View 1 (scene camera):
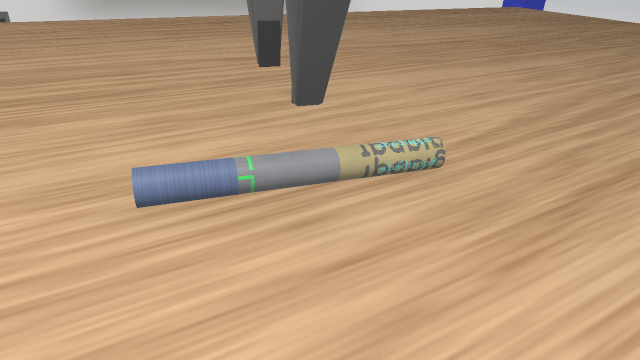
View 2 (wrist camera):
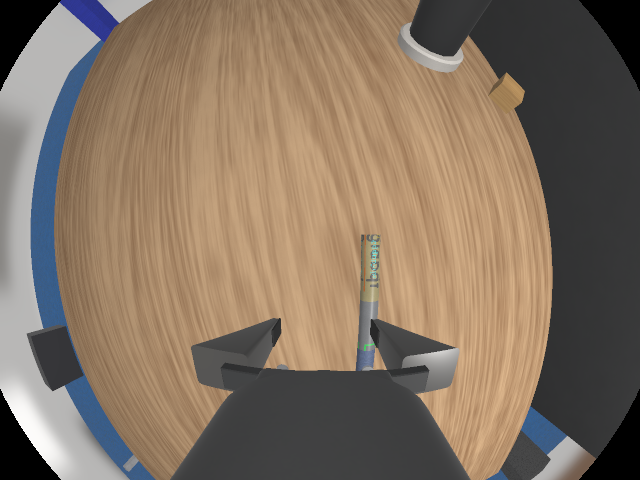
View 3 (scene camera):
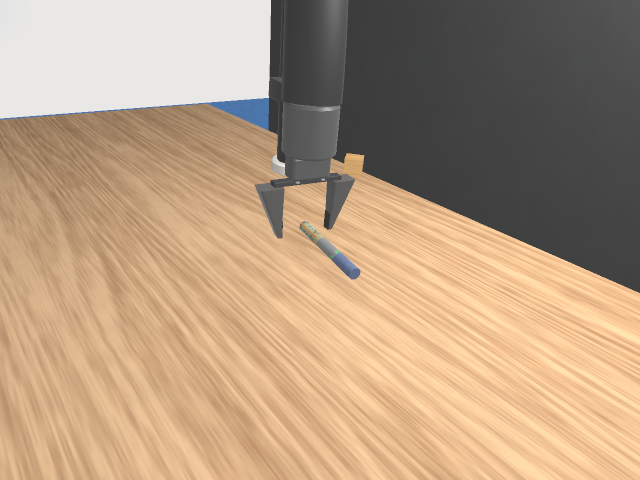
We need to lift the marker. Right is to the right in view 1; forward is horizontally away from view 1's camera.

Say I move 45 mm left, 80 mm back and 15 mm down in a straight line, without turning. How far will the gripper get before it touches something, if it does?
All the way
